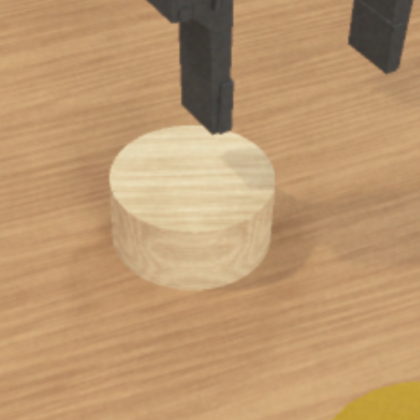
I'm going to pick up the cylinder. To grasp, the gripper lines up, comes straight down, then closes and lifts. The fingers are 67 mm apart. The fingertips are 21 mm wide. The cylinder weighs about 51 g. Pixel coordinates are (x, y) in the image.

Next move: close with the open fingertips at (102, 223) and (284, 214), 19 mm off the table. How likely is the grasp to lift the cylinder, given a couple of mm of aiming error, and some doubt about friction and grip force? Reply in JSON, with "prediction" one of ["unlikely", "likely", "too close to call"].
{"prediction": "likely"}
